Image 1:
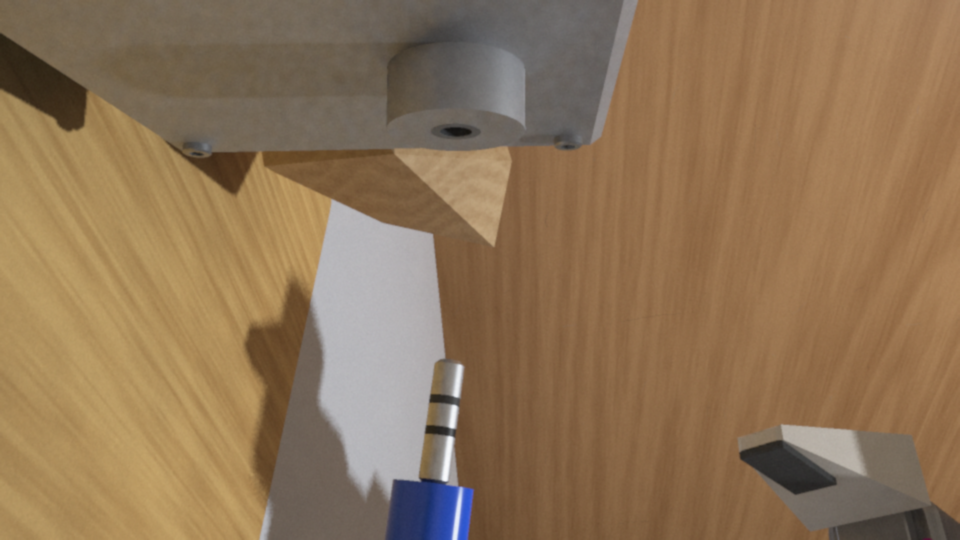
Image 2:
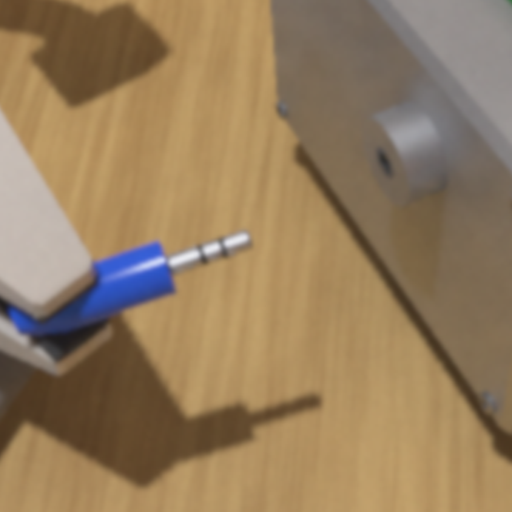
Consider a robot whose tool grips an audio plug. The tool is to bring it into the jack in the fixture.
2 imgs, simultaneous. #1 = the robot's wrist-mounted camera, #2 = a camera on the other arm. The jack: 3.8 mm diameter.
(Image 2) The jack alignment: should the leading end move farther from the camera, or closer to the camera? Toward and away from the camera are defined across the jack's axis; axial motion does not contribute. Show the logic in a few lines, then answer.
Image 2: leading end at x=250, y=238, jack at x=384, y=162
Image 1: leading end at x=450, y=361, jack at x=455, y=131
Let g be the gap along the axis, d the offset away from image 2's camera, and s the offset downward in image 2
s ≈ 2.9 mm
In image 2 it looks 24.8 mm out along the axis: 0.94 g + 0.34 d = 24.8
In image 1 it looks -0.6 mm across the axis (right is positive): -0.86 d - 0.51 s = -0.6
Solving: g = 26.8 mm, d = -1.0 mm
=> Farther
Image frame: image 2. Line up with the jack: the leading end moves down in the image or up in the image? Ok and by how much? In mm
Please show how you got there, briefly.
Leading end at x=250, y=238, jack at x=384, y=162
Gap along the axis ≈ 26.7 mm
Pushed straight in, it lands at x=393, y=177
Its miss has a component of 17.5 px down in the image
Scale that way ≈ 5.92 px/mm
Offset = 17.5 / 5.92 = 3.0 mm
=> 3.0 mm up
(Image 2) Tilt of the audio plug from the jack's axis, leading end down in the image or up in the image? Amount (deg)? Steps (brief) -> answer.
Leading end at x=250, y=238
30 mm back along its center line: x=72, y=299
If it were straight, that would be at x=76, y=312
The difference has a component of 14.0 px up in the image
At about 6.36 px/mm, that's 14.0 / 6.36 = 2.2 mm
Its tail end leans asin(2.2 / 30) = 4° that way, so its leading end points down in the image
=> 4° down
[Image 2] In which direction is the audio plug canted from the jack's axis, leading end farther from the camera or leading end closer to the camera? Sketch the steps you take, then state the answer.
If it were straight, the audio plug would be seen about 77° from end-on
It's seen about 88° from end-on
Its tail end leans 88 - 77 = 11° farther from the camera, so its leading end points closer to the camera
=> Closer
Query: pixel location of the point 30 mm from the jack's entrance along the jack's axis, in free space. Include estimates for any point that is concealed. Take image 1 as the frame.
x=454, y=389
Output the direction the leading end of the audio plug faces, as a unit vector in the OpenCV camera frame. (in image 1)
[0.12, -0.94, 0.31]
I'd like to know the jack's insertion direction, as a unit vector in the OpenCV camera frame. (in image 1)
[0.00, -0.99, 0.15]
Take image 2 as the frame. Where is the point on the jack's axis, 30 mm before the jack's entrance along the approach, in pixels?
x=224, y=230
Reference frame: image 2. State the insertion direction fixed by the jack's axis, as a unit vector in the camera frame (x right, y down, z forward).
[0.88, -0.38, 0.29]
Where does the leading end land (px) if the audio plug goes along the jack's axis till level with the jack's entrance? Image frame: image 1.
x=451, y=139
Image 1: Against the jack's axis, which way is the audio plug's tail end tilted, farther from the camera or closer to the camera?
Closer
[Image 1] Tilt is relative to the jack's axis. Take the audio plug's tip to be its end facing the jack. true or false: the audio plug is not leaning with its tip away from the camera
false
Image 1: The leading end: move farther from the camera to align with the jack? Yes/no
No
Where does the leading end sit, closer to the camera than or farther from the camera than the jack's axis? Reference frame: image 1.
Farther
